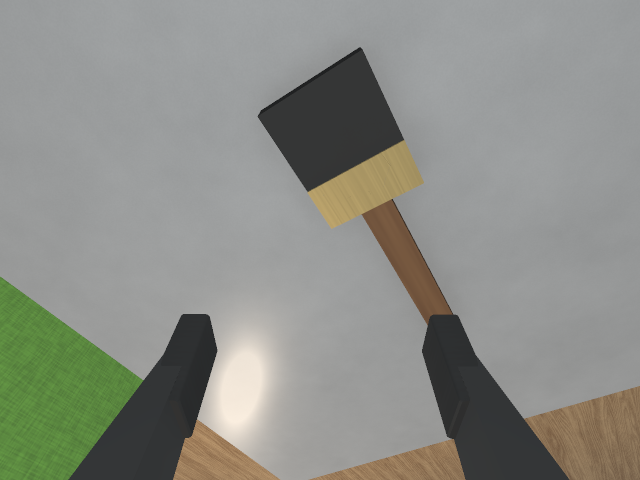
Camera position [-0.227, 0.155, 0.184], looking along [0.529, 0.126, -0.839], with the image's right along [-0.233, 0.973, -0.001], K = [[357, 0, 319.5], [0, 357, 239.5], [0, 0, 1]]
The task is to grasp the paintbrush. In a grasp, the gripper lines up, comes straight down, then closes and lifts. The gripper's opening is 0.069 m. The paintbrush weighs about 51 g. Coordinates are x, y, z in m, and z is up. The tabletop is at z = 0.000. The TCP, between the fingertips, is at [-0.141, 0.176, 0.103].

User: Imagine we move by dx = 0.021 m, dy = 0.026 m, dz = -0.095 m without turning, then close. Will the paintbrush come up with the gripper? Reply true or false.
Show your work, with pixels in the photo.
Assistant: Open fingertips: [295, 242] and [412, 242]
Their height above the table: 0.008 m
Way in: a finger hits the paintbrush at [413, 257].
Answer: false
